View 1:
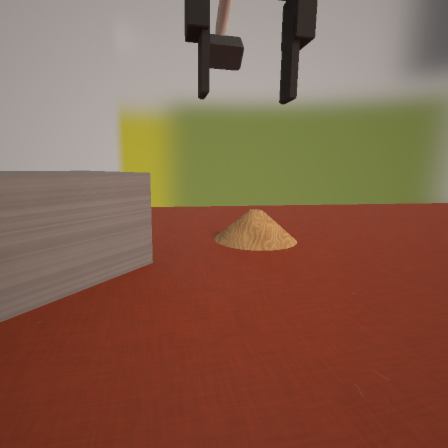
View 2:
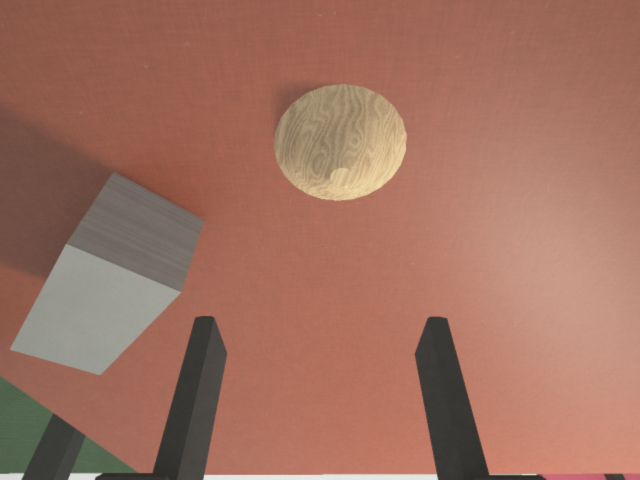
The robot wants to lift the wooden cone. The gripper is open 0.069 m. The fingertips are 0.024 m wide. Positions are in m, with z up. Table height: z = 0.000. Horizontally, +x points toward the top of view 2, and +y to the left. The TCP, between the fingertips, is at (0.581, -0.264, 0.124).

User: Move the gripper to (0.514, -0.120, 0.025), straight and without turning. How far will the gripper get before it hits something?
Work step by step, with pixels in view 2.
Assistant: Path of the gripper's tip: (320, 332) to (104, 252)
Height above the table: 0.124 m to 0.025 m
After 0.118 m, a finger hits the block at (74, 259).
Answer: About 0.118 m

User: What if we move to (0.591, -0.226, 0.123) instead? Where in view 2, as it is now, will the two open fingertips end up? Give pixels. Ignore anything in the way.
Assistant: (104, 312) and (310, 313)

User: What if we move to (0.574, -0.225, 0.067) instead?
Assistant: (165, 232) and (312, 233)

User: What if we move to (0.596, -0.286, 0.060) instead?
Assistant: (294, 185) and (451, 185)

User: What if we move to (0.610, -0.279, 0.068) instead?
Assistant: (272, 171) and (445, 171)
